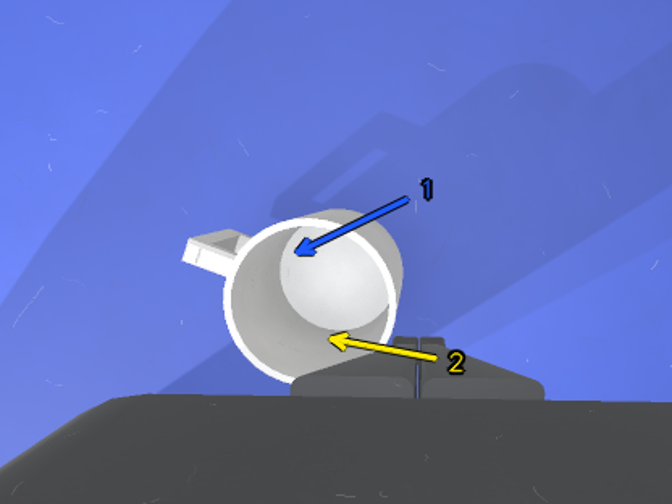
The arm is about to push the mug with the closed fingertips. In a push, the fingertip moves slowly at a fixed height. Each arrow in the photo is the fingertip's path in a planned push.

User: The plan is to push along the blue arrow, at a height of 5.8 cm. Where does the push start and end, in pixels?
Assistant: From (406, 199) to (298, 251)

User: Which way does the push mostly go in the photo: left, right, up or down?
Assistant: left

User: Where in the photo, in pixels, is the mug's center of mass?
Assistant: (319, 280)

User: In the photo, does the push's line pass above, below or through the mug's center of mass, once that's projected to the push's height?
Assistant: Above it

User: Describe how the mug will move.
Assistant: It slides, and turns counterclockwise by about 30° (seen from above).
